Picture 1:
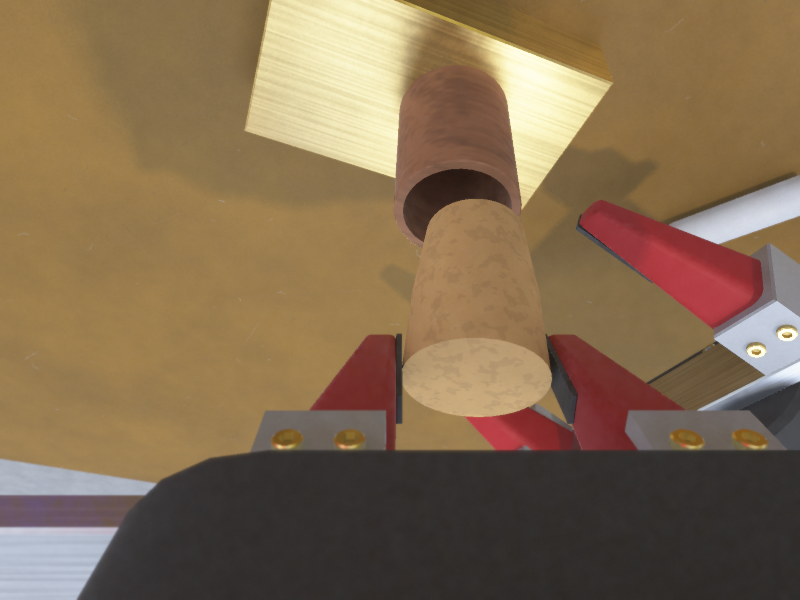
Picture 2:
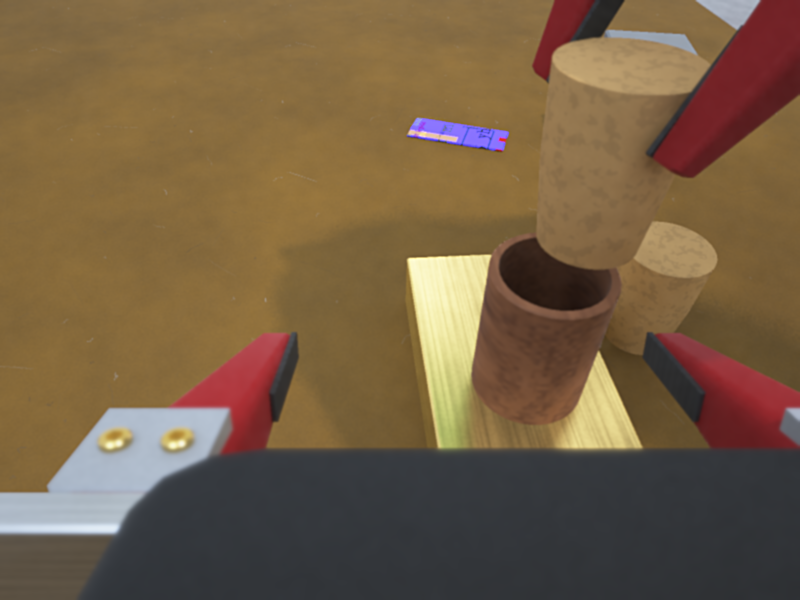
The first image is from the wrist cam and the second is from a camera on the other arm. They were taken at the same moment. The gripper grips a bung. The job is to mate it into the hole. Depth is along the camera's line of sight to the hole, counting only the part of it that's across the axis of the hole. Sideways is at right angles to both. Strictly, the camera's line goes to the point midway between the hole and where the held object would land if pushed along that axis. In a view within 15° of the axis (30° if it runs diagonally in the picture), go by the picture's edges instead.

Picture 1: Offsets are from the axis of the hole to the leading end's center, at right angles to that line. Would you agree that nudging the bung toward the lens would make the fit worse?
Yes
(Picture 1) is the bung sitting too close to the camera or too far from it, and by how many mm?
too close to the camera, 3.1 mm
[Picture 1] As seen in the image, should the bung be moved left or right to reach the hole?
Left
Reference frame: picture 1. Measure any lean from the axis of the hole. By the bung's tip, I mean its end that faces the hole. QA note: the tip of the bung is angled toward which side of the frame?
Right
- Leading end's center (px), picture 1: (474, 235)
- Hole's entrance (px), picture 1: (457, 212)
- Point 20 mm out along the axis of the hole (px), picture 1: (459, 270)
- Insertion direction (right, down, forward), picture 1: [0.04, -0.78, 0.63]
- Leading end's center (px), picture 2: (586, 238)
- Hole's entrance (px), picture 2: (554, 271)
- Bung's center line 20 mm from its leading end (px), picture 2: (606, 161)
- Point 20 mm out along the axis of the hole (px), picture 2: (572, 204)
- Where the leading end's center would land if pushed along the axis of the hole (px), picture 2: (574, 276)
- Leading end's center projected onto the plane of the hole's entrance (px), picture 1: (472, 202)
